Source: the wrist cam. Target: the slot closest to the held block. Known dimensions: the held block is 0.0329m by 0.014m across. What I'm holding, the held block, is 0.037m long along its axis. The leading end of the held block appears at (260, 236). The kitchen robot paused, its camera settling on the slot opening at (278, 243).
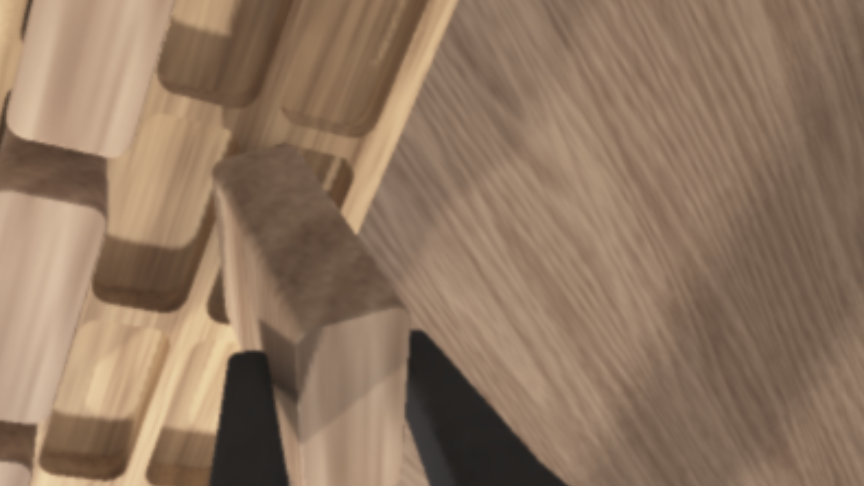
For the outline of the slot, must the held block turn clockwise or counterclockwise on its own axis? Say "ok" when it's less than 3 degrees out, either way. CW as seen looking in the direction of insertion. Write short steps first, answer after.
Across its leading end, its midline runs from (218, 246) to (301, 226)
Matched to the slot, that would run from (221, 231) to (298, 241)
So it's rolled about 24° counterclockwise
So: Clockwise
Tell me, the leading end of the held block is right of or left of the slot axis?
Left
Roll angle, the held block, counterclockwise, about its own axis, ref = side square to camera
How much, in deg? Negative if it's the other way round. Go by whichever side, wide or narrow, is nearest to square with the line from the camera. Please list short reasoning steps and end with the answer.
Across its leading end, its midline runs from (218, 246) to (301, 226)
Square to the camera, that would run from (222, 256) to (298, 216)
So it's rolled about 18° clockwise
So: -18
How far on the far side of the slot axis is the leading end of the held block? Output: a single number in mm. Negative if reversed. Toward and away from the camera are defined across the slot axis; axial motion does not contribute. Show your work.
Leading end at (260, 236), slot at (278, 243)
Gap along the axis ≈ 4.3 mm
Pushed straight in, it lands at (255, 223)
Its miss has a component of 26.8 px towards the camera
Scale that way ≈ 5.06 px/mm
Offset = 26.8 / 5.06 = 5.3 mm
So: -5.3
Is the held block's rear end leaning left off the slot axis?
No
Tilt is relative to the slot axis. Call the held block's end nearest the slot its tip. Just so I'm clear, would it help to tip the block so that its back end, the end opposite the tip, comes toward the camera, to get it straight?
Yes
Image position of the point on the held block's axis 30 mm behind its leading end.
(331, 372)
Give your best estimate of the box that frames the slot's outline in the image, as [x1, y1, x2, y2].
[200, 138, 361, 335]
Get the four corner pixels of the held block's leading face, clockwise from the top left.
(209, 159), (297, 140), (304, 302), (227, 322)
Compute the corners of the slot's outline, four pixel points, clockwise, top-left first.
(267, 138), (361, 161), (288, 335), (200, 320)
